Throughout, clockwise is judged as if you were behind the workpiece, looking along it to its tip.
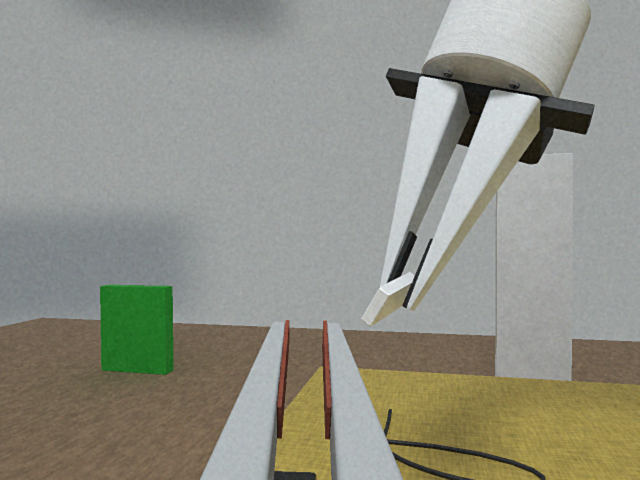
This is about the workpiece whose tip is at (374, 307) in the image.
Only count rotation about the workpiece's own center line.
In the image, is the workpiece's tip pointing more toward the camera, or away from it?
toward

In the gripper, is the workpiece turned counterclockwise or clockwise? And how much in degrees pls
counterclockwise, 14 degrees
